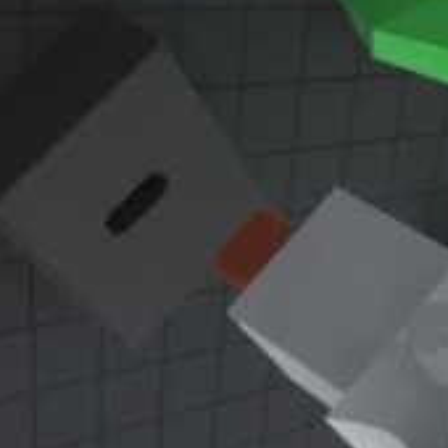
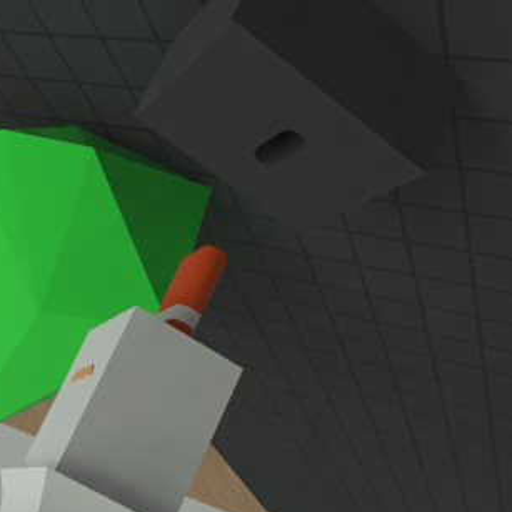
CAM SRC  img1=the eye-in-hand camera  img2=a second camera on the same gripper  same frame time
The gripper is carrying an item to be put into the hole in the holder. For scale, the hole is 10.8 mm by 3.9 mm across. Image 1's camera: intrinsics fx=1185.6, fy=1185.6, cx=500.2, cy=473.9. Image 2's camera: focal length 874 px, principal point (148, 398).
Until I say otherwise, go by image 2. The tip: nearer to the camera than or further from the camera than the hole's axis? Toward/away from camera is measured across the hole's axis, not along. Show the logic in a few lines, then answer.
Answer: Image 2: tip at (205, 258), hole at (278, 148)
Image 1: tip at (243, 241), hole at (137, 203)
Let g be the gap along the axis, d the offset away from image 2's camera, and s the offset to the right in image 2
s ≈ -2.4 mm
In image 2 it looks 17.2 mm out along the axis: 0.84 g + 0.54 d + 0.01 s = 17.2
In image 1 it looks -3.9 mm across the axis (down is positive): -0.99 d + 0.11 s = -3.9
Solving: g = 18.1 mm, d = 3.7 mm
Final answer: further
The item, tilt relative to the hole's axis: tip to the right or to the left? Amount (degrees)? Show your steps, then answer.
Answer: Tip at (205, 258)
30 mm back along its center line: (111, 452)
If it were straight, that would be at (110, 450)
The difference has a component of 2.3 px to the right
At about 7.75 px/mm, that's 2.3 / 7.75 = 0.3 mm
Its back end leans asin(0.3 / 30) = 1° that way, so its tip points to the left
Final answer: left, 1°
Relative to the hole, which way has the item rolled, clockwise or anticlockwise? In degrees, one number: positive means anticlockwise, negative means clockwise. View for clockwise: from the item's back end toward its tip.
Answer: +3
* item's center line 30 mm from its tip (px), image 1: (399, 341)
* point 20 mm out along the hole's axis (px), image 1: (224, 265)
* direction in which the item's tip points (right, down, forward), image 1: [-0.71, -0.48, 0.52]
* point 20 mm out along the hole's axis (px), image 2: (220, 267)
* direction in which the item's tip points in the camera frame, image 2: [0.42, -0.88, 0.24]
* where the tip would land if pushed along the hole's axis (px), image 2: (256, 153)
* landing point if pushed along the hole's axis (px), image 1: (163, 187)
